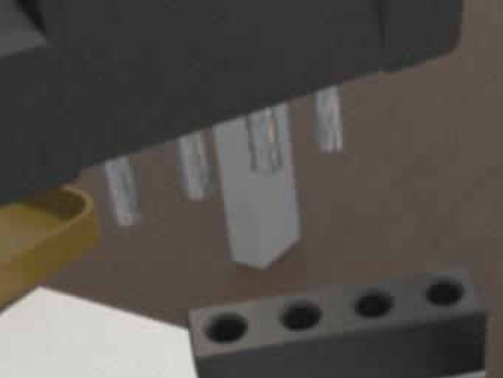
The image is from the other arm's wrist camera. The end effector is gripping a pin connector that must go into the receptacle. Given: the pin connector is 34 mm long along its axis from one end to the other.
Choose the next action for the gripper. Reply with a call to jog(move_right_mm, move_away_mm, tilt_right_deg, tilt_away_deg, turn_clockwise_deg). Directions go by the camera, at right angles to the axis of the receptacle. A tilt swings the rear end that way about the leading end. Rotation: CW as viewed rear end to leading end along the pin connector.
jog(9.0, -10.0, 0, -7, 21)

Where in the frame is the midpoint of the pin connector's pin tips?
(233, 178)

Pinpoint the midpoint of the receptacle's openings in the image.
(336, 309)

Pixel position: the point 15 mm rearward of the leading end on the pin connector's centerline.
(211, 43)

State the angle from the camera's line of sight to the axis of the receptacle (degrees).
46 degrees

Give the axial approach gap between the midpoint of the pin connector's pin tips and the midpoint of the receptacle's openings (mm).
11.0 mm

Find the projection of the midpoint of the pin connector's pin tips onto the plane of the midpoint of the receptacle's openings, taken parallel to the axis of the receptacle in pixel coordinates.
(247, 257)
